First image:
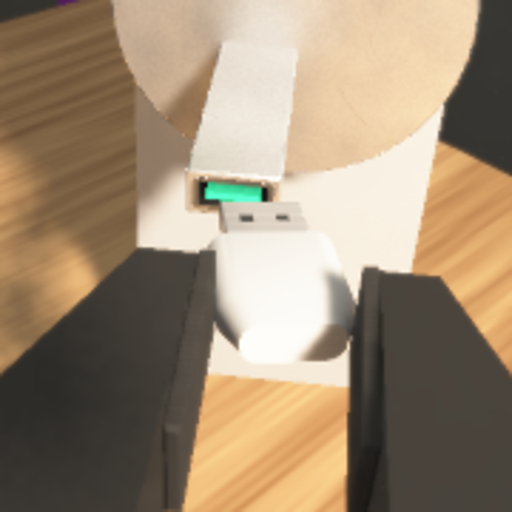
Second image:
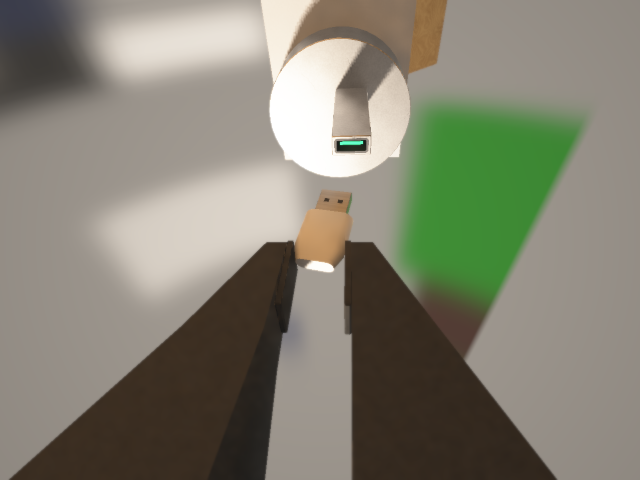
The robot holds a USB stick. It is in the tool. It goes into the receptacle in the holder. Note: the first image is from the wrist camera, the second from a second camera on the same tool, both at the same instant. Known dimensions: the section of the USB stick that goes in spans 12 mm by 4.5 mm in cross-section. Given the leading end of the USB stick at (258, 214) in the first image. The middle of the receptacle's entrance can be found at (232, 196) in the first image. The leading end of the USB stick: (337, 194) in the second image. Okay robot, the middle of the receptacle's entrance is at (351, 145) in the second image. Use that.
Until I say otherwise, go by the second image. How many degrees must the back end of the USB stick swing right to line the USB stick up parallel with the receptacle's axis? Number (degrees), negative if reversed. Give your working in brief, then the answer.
Tip at (337, 194)
30 mm back along its center line: (317, 255)
If it were straight, that would be at (334, 248)
The difference has a component of 17.4 px left
At about 2.96 px/mm, that's 17.4 / 2.96 = 5.9 mm
Its back end leans asin(5.9 / 30) = 11° that way, so its tip points right
So: 11
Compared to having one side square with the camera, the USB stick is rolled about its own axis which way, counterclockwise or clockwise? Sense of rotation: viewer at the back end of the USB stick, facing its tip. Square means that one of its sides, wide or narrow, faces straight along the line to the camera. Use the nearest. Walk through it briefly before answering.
Across its tip, its midline runs from (322, 192) to (352, 196)
Square to the camera, that would run from (322, 189) to (351, 199)
So it's rolled about 15° counterclockwise
So: counterclockwise
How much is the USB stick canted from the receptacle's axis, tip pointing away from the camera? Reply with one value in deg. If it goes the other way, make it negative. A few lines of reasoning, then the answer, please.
Tip at (337, 194)
30 mm back along its center line: (317, 255)
If it were straight, that would be at (334, 248)
The difference has a component of 9.2 px farther from the camera
At about 2.06 px/mm, that's 9.2 / 2.06 = 4.5 mm
Its back end leans asin(4.5 / 30) = 9° that way, so its tip points closer to the camera
So: -9
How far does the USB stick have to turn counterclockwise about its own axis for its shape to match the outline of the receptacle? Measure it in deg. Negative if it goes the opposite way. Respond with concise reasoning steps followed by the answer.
Across its tip, its midline runs from (322, 192) to (352, 196)
Matched to the receptacle, that would run from (322, 192) to (352, 196)
So it's rolled about 0°
So: 0
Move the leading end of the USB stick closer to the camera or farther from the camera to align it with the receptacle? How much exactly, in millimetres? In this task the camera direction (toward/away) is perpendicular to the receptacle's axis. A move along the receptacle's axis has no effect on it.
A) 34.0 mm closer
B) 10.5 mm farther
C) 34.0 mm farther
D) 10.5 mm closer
D
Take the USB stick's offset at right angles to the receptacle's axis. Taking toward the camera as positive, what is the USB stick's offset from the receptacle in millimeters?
-10.5 mm
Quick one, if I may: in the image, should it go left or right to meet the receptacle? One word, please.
right
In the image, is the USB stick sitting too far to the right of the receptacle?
No
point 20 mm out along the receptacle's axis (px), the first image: (219, 266)
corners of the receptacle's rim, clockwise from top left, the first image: (197, 180), (269, 187), (267, 211), (197, 204)
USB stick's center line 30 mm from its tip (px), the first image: (289, 324)
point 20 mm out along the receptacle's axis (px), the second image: (351, 172)
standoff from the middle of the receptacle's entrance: 19.6 mm
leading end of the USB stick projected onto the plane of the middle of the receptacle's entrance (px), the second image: (338, 167)
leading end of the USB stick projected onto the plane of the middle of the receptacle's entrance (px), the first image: (268, 148)
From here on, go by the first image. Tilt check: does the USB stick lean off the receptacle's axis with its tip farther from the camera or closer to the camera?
farther
